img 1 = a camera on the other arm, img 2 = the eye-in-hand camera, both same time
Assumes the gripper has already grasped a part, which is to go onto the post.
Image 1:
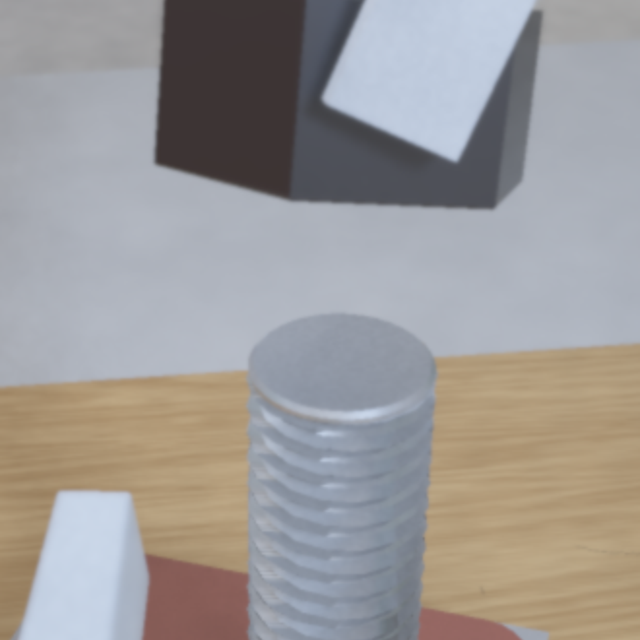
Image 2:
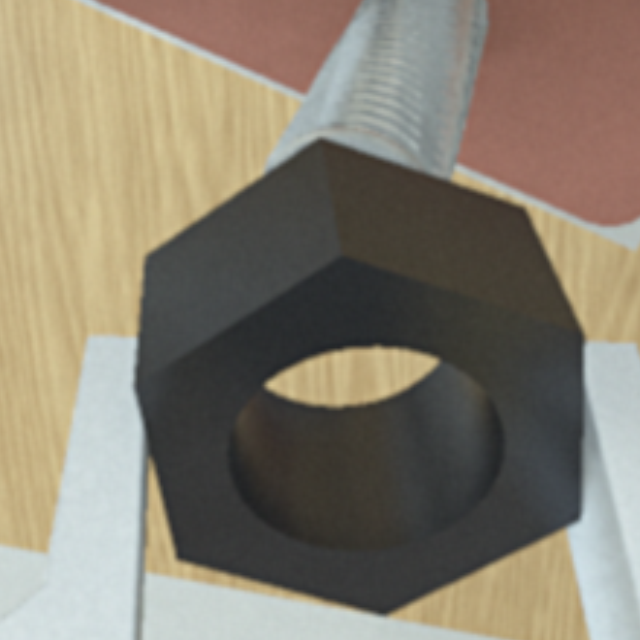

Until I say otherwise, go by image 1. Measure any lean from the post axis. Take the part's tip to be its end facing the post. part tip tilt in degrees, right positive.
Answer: -3
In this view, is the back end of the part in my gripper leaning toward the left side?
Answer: No
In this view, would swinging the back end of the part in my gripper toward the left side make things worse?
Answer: No
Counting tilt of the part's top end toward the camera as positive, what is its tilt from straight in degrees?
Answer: -17°
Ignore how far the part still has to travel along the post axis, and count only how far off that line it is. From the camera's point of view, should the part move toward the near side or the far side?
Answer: Toward the near side.
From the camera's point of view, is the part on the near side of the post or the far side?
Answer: The far side.
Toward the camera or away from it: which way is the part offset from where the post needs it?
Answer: Away
